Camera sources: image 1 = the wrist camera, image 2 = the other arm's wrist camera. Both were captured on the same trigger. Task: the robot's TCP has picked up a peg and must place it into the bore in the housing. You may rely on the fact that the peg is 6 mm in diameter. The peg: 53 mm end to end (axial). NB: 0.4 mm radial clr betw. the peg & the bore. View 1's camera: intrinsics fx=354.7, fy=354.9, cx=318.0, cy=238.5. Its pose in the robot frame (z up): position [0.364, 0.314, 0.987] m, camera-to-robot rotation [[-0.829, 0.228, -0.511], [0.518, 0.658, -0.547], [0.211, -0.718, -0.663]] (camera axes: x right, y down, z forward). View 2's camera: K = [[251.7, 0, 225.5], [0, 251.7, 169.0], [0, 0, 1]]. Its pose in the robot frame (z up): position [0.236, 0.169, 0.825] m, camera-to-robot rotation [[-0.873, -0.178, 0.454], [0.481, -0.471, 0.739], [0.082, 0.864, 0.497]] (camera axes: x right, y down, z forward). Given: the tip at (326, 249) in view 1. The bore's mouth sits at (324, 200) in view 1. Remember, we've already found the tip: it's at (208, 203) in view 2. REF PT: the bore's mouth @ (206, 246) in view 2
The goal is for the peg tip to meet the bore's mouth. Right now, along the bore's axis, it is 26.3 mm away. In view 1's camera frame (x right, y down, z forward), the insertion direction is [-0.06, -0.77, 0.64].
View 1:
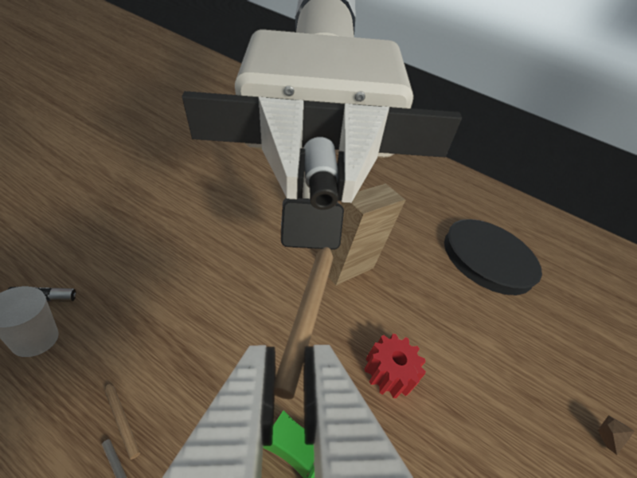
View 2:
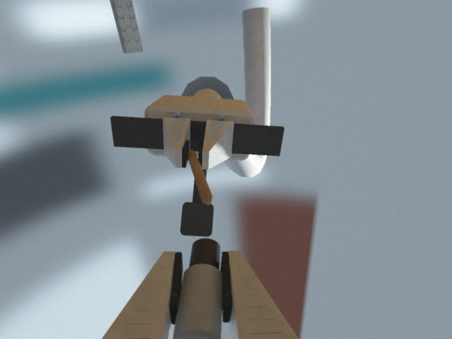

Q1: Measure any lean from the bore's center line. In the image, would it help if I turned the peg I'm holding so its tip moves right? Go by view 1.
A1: No

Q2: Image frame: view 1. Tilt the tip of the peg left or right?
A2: Left

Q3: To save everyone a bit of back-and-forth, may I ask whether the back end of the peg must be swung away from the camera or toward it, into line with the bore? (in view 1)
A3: Away

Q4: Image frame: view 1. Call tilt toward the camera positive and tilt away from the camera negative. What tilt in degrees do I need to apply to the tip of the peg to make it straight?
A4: +9°
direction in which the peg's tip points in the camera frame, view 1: [0.23, -0.67, 0.71]

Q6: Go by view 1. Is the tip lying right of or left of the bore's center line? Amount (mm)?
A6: 0.8 mm left

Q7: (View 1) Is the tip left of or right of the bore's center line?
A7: left
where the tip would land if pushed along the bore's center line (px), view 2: (203, 248)

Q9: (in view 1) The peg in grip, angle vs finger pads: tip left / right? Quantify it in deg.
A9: 16° right

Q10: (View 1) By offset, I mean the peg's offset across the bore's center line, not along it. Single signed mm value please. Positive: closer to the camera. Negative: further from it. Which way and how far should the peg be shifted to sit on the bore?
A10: -1.4
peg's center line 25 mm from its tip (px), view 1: (309, 305)
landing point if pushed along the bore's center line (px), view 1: (322, 198)
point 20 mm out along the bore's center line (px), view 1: (327, 238)
